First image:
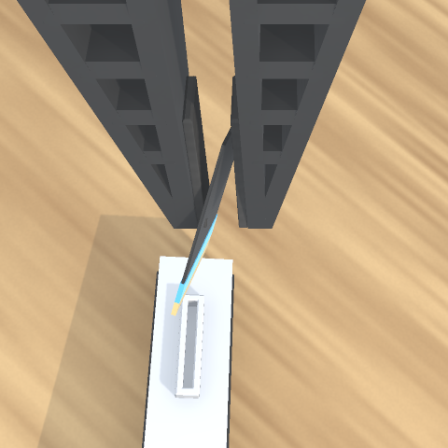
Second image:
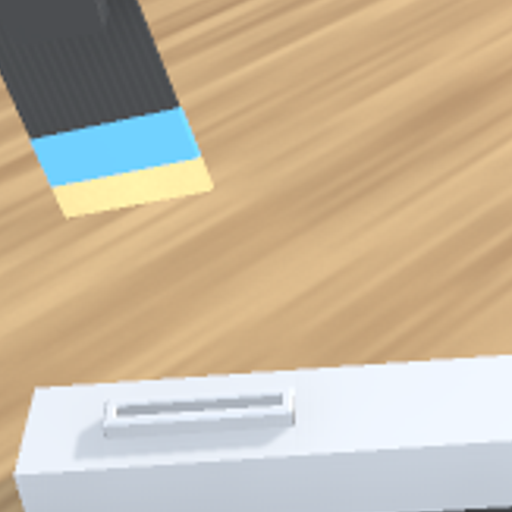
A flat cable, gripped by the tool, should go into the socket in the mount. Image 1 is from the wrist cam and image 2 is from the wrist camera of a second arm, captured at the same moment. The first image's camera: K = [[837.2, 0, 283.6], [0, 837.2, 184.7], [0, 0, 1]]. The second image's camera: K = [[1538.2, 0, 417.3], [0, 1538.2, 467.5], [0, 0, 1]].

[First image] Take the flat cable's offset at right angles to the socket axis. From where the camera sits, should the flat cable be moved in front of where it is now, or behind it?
in front
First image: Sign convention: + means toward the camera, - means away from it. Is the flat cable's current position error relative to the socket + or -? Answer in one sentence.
The error is -.
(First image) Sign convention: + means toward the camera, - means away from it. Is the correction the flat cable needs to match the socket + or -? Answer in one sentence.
The correction is +.
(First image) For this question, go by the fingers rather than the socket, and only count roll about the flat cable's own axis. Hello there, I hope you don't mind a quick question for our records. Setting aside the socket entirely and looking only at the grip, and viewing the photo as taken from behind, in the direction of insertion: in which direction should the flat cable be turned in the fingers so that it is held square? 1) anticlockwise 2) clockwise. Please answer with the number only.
1
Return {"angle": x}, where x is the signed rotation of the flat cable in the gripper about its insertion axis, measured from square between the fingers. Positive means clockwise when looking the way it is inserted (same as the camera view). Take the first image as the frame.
{"angle": 15}
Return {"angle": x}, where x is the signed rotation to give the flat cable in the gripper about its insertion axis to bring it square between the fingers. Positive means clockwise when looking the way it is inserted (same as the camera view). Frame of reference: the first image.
{"angle": -15}
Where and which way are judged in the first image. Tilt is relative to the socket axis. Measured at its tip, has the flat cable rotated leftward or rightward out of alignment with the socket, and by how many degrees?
Leftward, 9°
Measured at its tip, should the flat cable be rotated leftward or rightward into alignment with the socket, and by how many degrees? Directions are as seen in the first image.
Rightward, 9°
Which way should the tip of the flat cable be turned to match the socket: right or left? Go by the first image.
Right
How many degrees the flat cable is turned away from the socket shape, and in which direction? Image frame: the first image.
18° clockwise
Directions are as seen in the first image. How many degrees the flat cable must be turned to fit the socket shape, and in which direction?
18° counterclockwise
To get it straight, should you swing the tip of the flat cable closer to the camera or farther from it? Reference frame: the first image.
farther
